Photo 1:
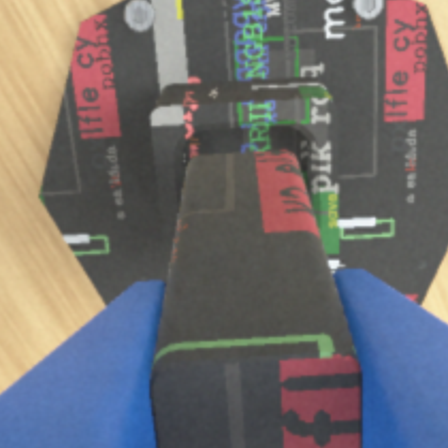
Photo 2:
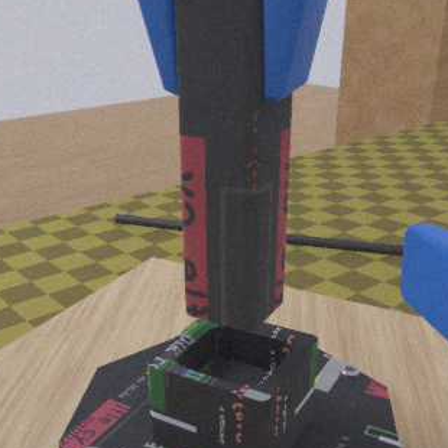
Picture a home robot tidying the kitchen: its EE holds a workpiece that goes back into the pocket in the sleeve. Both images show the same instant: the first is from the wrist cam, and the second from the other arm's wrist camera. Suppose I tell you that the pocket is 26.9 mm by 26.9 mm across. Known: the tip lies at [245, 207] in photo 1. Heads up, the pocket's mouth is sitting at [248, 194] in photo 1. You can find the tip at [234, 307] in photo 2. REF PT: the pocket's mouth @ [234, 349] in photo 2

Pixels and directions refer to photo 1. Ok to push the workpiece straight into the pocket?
Yes. It's lined up and straight, so guide it straight in.
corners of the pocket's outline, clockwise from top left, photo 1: [178, 133], [311, 125], [314, 251], [190, 259]
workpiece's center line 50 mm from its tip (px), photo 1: [251, 311]
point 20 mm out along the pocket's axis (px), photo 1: [251, 224]
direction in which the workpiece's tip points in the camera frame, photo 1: [-0.05, -0.46, 0.89]
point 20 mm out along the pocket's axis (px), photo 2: [235, 286]
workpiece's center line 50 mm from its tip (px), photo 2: [236, 118]
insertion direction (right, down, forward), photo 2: [0.03, 0.89, 0.46]
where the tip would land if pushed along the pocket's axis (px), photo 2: [234, 353]
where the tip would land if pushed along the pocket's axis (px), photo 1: [243, 186]
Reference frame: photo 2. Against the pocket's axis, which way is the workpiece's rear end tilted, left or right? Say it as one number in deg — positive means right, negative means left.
0
